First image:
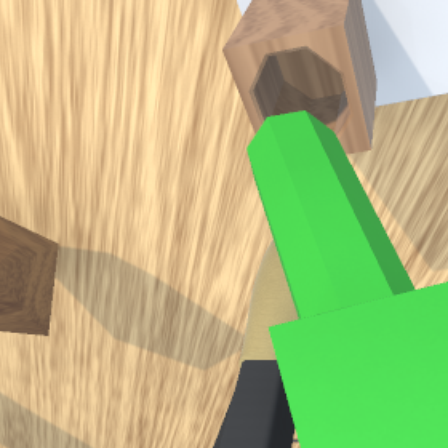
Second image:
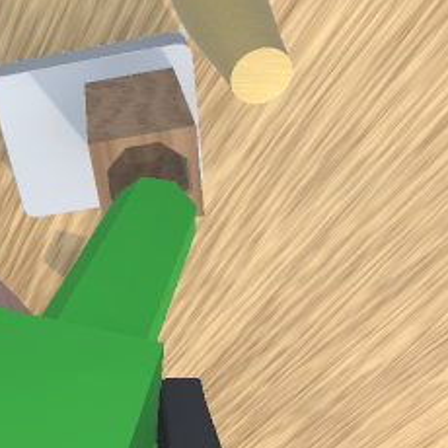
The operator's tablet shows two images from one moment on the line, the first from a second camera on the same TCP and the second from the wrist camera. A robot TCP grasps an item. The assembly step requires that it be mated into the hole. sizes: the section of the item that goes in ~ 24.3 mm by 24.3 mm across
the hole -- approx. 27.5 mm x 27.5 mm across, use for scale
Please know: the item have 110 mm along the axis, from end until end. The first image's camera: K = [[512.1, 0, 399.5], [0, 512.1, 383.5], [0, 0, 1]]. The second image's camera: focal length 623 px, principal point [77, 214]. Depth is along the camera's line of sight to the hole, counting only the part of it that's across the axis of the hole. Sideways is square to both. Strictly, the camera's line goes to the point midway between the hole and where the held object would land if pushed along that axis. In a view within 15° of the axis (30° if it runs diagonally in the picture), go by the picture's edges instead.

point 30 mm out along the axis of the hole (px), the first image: [288, 152]
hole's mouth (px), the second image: [148, 181]
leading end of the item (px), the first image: [294, 157]
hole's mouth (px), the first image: [302, 103]
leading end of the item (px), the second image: [155, 215]
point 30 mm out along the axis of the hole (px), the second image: [158, 231]
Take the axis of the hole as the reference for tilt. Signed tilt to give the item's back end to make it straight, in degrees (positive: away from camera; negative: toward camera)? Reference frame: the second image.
+8°
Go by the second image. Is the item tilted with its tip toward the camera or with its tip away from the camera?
It's tilted 8° with its tip away from the camera.
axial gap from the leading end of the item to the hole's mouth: 26.1 mm
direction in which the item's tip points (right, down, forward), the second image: [0.33, -0.47, 0.82]
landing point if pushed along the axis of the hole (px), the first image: [305, 115]
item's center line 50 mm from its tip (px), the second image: [108, 313]
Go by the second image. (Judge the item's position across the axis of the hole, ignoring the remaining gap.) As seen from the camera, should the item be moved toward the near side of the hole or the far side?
far
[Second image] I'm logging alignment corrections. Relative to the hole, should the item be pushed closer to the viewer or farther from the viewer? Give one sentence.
It should be pushed farther from the viewer.
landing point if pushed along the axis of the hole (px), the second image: [146, 172]
